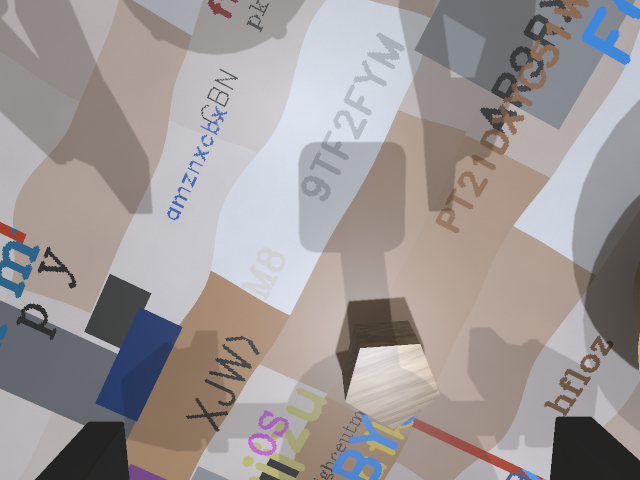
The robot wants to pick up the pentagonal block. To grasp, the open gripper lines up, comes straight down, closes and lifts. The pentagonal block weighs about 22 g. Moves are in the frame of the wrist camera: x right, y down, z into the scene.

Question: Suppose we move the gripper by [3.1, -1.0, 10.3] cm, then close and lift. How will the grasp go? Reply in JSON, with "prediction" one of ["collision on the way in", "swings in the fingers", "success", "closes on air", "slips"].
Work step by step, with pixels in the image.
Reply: Open fingertips: [280, 339] and [512, 336]
Their height above the table: 1.7 cm
Way in: clear.
The fingers overlap it by 1.2 cm from their tips.
Width at the pads: 3.4 cm
Once gripped, the pads press on it about 20° from head-on.
Weight: about 22 g
Center of mass: [387, 369], 1.4 cm horizontally from the middle of where it's gripped
The pads can hold that.
Answer: {"prediction": "success"}

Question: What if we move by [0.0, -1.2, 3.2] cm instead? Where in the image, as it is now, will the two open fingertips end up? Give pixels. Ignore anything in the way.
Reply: [167, 377] and [504, 373]

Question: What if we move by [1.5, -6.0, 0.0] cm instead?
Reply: [187, 229] and [611, 225]

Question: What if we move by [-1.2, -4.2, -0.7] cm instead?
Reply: [67, 300] and [517, 295]

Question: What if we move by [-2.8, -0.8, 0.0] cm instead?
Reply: [20, 429] and [445, 425]

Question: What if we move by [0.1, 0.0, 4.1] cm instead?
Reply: [178, 407] and [498, 403]
